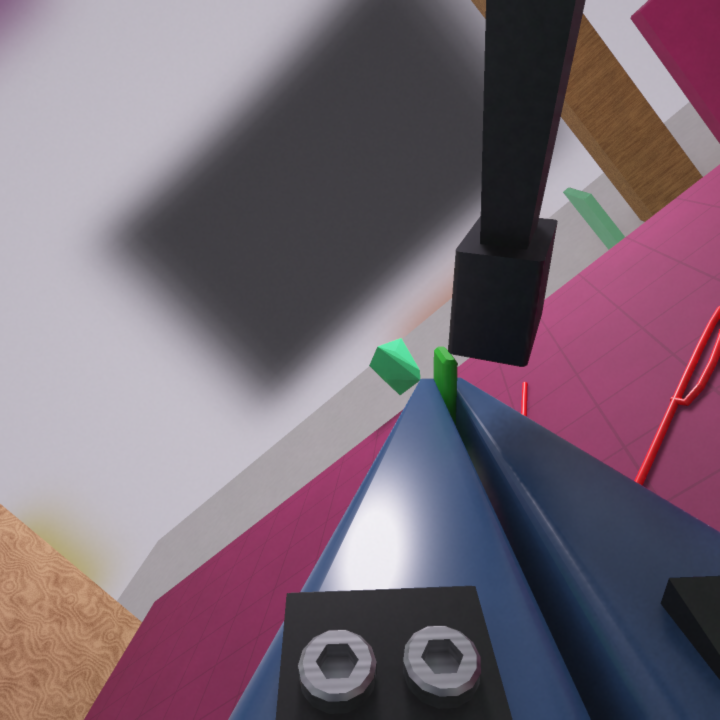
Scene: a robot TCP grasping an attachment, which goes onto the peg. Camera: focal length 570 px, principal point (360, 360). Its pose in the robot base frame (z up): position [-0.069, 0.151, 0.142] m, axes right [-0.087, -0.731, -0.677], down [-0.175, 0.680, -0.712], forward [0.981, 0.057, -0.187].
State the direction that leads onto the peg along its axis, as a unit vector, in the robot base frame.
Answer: [0.09, 0.66, -0.75]

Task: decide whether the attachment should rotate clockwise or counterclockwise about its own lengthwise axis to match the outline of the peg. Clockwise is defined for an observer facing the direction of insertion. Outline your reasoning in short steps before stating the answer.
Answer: Across its leading end, its midline runs from (461, 326) to (535, 338)
Matched to the peg, that would run from (461, 333) to (533, 331)
So it's rolled about 24° clockwise
So: counterclockwise

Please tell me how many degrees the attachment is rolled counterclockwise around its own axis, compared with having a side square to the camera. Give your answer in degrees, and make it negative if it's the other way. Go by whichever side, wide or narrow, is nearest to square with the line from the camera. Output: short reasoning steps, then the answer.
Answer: Across its leading end, its midline runs from (461, 326) to (535, 338)
Square to the camera, that would run from (460, 328) to (535, 336)
So it's rolled about 7° clockwise
So: -7

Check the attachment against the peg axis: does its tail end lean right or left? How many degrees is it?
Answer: right, 3 degrees

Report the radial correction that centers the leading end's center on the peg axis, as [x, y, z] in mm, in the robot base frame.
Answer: [2.4, 6.9, 6.4]

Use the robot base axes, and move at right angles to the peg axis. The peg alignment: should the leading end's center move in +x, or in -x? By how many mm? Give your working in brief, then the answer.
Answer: Move right ≈ -9.7 mm, along [-0.28, -0.70, -0.65]
Move away from the camera ≈ -0.3 mm, along [0.96, -0.26, -0.12]
x: -9.7 × -0.28 + -0.3 × 0.96 = 2.4 mm
So: +x, 2.4 mm

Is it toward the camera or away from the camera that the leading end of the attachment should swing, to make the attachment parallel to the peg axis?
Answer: toward

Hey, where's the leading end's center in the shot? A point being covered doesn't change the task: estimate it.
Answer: (497, 332)

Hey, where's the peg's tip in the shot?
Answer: (445, 352)

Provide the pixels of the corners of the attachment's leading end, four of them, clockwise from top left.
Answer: (473, 302), (542, 313), (526, 369), (446, 354)

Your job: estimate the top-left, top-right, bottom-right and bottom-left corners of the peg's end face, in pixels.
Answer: (437, 346), (444, 346), (454, 359), (446, 359)

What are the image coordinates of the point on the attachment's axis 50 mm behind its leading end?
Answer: (536, 28)

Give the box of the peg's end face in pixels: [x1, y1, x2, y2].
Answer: [437, 346, 454, 359]

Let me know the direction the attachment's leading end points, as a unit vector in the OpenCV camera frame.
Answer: [0.01, 0.86, 0.51]

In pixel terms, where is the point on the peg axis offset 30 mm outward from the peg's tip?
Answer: (449, 192)

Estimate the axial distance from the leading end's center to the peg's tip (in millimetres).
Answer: 4.3 mm

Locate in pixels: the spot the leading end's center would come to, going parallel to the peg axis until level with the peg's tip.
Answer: (496, 354)

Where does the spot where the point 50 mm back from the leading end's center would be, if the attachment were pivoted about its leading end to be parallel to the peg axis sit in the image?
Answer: (512, 39)
